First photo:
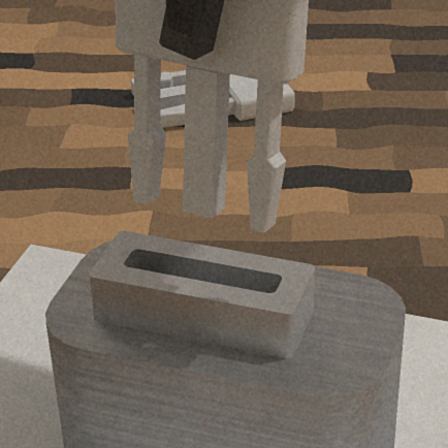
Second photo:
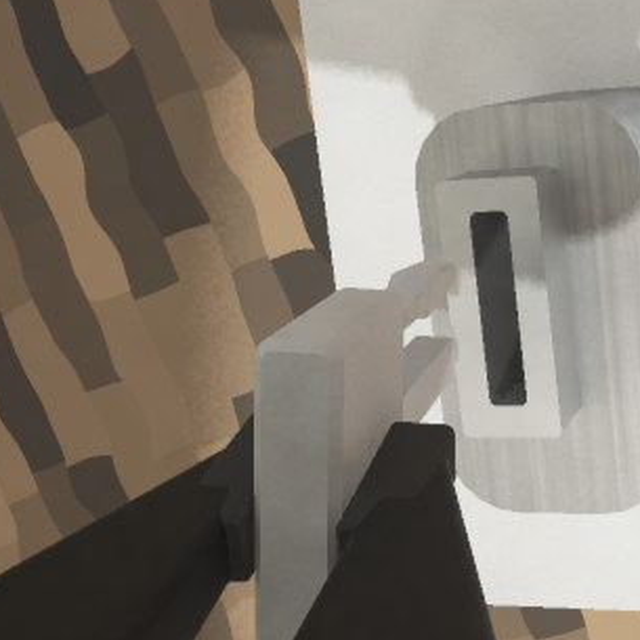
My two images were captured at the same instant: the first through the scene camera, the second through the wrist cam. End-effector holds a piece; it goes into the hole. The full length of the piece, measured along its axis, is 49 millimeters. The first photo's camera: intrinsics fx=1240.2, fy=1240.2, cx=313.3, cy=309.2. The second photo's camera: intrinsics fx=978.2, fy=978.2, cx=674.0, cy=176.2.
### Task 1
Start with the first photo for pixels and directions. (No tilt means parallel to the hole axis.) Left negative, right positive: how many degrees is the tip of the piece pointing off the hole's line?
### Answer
-4°

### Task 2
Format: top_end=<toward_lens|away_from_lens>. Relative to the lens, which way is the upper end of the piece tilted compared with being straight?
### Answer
top_end=away_from_lens

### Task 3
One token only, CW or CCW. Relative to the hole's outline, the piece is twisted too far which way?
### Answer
CW

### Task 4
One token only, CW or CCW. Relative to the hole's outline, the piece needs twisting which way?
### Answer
CCW

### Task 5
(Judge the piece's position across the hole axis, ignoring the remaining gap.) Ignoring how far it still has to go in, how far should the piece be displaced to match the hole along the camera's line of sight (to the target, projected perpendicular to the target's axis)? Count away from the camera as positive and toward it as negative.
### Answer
+3.8 mm

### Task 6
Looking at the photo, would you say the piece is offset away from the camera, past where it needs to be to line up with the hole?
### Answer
No

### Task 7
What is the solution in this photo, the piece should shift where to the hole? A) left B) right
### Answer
A
